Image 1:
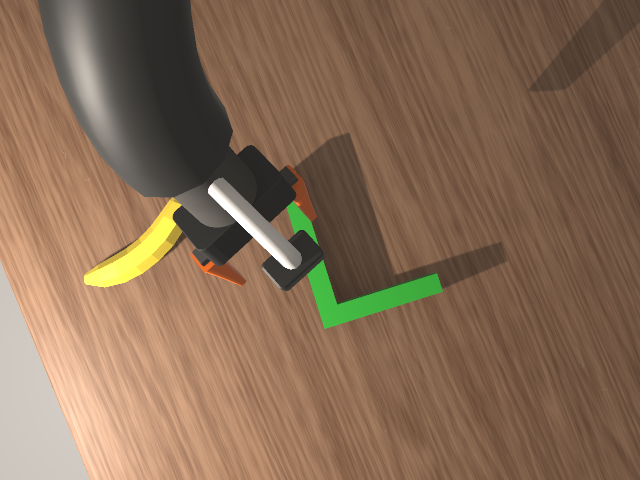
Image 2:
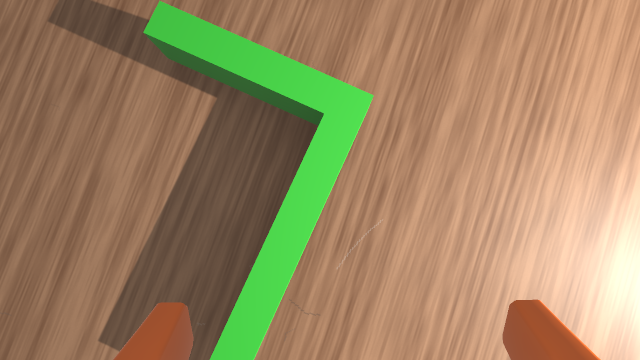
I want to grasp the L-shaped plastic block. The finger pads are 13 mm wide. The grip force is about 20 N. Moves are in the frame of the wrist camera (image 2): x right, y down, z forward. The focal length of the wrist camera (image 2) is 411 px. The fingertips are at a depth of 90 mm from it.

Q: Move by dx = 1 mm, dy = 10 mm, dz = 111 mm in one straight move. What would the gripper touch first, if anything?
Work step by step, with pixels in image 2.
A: Path of the gripper's tip: (347, 321) to (334, 264)
Height above the table: 127 mm to 15 mm
After 94 mm, a finger hits the L-shaped plastic block at (249, 279).
Answer: The L-shaped plastic block

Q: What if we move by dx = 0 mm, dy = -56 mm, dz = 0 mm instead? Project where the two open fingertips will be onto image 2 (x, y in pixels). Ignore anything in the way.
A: (190, 66) and (505, 62)

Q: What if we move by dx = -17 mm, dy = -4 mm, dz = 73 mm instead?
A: (205, 249) and (379, 248)
